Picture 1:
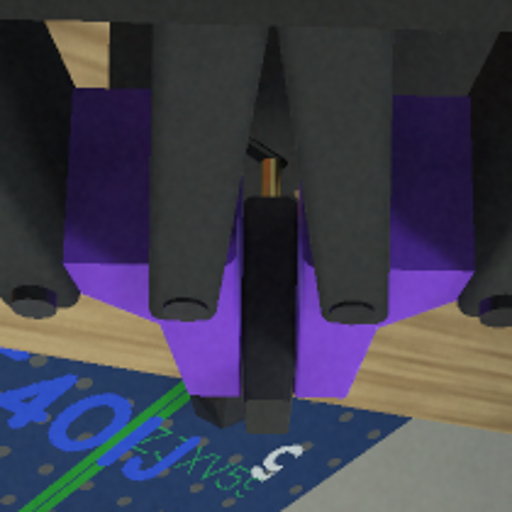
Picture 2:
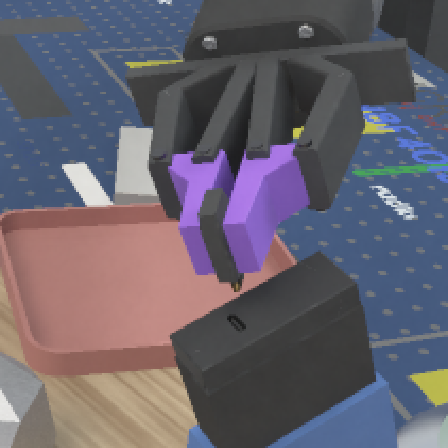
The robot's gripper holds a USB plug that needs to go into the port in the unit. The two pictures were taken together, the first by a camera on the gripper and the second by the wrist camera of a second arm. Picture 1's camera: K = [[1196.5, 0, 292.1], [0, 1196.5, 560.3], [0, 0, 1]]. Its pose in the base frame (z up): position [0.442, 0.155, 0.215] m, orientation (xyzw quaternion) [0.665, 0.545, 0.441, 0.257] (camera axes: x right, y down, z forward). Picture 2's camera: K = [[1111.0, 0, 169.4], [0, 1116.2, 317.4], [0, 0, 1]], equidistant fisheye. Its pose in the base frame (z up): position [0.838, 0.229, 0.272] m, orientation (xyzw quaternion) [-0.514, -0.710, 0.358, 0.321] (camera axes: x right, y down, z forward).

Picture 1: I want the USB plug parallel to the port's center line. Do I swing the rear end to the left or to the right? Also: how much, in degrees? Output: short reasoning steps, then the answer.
Tip at (270, 174)
30 mm back along its center line: (267, 396)
If it were straight, that would be at (277, 392)
The difference has a component of 9.5 px to the left
At about 8.26 px/mm, that's 9.5 / 8.26 = 1.2 mm
Its rear end leans asin(1.2 / 30) = 2° that way, so its tip points to the right
Answer: 2° right

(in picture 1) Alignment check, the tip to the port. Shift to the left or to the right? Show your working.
Tip at (270, 174), port at (262, 154)
Gap along the axis ≈ 8.6 mm
Pushed straight in, it lands at (269, 116)
Its miss has a component of 7.7 px to the right
Scale that way ≈ 7.55 px/mm
Offset = 7.7 / 7.55 = 1.0 mm
Answer: Left

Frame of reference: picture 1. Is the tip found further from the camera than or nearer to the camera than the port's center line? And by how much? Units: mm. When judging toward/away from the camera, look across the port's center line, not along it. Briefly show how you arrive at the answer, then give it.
Picture 1: tip at (270, 174), port at (262, 154)
Picture 2: tip at (238, 283), port at (236, 322)
Let g be the gap along the axis, d the offset away from picture 1's camera, and s the offset to the right in picture 1
s ≈ 1.0 mm
In picture 1 it looks 2.5 mm out along the axis: 0.83 g + 0.56 d = 2.5
In picture 2 it looks 11.3 mm out along the axis: 0.74 g - 0.62 d - 0.25 s = 11.3
Solving: g = 8.6 mm, d = -8.3 mm
Answer: 8.3 mm nearer

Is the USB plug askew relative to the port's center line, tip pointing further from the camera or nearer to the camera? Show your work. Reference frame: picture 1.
Tip at (270, 174)
30 mm back along its center line: (267, 396)
If it were straight, that would be at (277, 392)
The difference has a component of 3.8 px further from the camera
At about 3.32 px/mm, that's 3.8 / 3.32 = 1.1 mm
Its rear end leans asin(1.1 / 30) = 2° that way, so its tip points nearer to the camera
Answer: Nearer

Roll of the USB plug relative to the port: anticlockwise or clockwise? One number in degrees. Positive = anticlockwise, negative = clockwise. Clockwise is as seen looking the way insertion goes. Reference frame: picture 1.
-42

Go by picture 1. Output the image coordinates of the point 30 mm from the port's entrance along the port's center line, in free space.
(267, 357)

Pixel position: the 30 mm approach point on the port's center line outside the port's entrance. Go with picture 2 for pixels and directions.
(214, 247)

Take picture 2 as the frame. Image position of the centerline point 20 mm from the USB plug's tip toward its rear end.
(221, 234)

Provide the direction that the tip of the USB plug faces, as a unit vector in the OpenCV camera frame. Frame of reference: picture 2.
[0.29, 0.69, 0.67]

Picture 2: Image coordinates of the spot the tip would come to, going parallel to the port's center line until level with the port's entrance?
(244, 303)

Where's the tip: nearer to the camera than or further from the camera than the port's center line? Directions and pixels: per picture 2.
Further
